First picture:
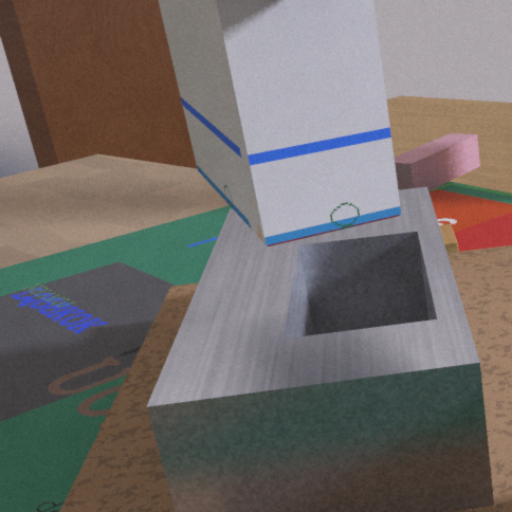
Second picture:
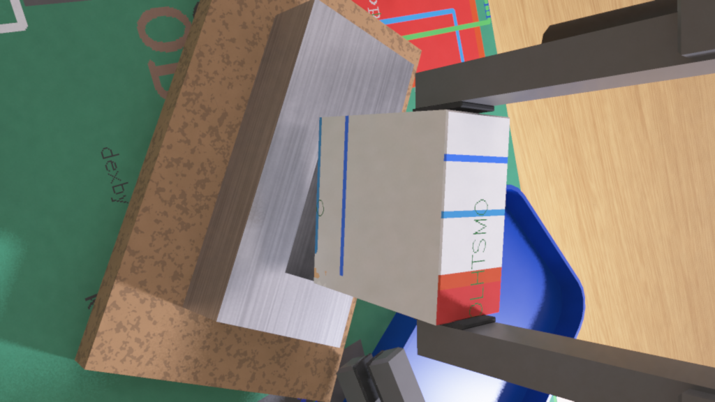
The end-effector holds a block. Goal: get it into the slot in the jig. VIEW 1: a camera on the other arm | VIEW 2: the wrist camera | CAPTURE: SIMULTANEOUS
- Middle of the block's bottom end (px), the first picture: (291, 192)
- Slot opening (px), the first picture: (359, 277)
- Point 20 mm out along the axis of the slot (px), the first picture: (345, 186)
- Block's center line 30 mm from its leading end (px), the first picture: (262, 39)
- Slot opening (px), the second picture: (336, 208)
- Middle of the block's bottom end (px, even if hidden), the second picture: (346, 200)
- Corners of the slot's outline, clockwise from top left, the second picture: (327, 123), (380, 151), (343, 290), (284, 272)
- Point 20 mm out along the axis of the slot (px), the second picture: (369, 209)
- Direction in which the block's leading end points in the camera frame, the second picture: [-0.61, -0.08, 0.79]
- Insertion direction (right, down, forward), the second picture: [-0.63, -0.02, 0.78]
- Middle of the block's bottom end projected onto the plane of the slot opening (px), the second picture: (313, 199)
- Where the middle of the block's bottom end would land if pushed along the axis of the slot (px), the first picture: (307, 284)
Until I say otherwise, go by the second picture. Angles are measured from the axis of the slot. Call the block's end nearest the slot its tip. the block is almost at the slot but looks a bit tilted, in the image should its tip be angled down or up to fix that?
its tip should be angled down.
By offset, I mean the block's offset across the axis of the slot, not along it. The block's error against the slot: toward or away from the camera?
Toward
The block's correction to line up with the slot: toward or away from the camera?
Away
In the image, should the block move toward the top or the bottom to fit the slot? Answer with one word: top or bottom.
bottom
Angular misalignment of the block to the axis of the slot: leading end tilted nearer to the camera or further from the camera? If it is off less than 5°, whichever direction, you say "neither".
neither
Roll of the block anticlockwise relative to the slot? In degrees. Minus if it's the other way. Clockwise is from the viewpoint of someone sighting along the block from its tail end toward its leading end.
19.2
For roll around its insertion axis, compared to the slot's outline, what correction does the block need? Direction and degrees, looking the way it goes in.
Clockwise 19.2°
